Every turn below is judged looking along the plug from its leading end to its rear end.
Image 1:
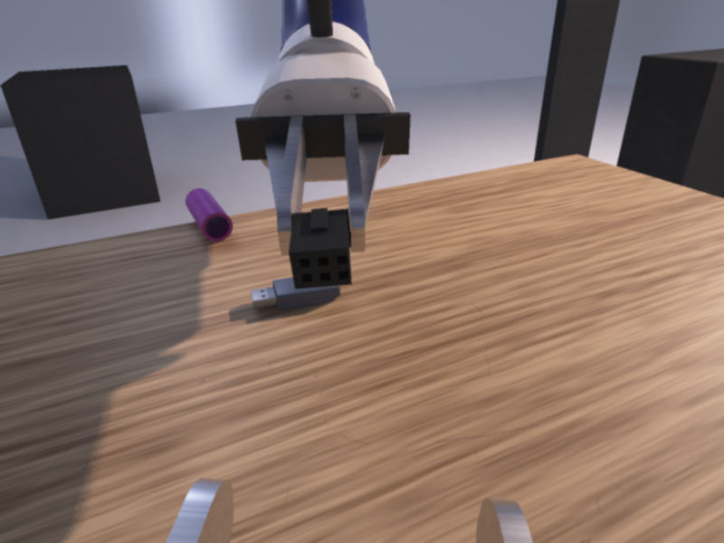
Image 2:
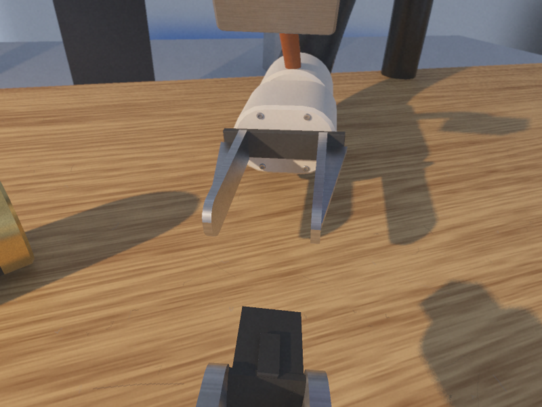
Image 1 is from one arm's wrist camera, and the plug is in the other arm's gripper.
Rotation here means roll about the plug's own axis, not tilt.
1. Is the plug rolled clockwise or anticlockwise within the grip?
Anticlockwise
